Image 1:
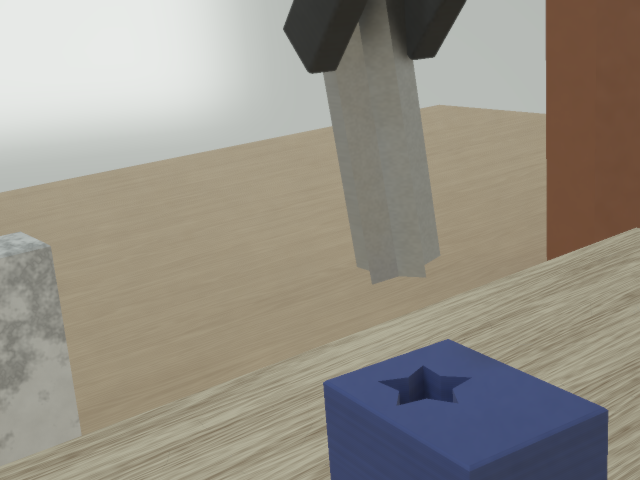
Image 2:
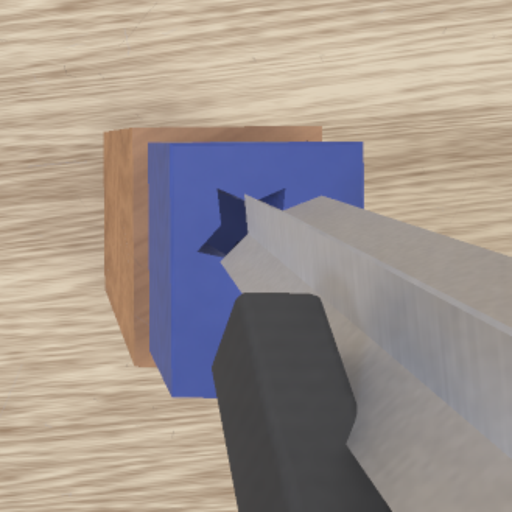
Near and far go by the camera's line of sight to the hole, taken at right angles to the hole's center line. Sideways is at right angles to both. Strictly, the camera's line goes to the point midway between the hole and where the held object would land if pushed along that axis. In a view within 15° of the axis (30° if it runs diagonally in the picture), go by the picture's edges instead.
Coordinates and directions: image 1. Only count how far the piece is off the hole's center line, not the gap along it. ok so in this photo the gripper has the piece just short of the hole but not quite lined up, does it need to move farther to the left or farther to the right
farther to the right
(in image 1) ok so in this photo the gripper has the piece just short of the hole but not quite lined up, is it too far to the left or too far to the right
too far to the left
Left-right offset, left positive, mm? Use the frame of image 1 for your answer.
5.2 mm
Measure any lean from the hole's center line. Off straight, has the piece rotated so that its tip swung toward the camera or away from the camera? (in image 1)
Away from the camera
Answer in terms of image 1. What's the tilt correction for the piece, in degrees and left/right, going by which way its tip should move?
5.4° left
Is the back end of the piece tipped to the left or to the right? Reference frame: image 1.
left
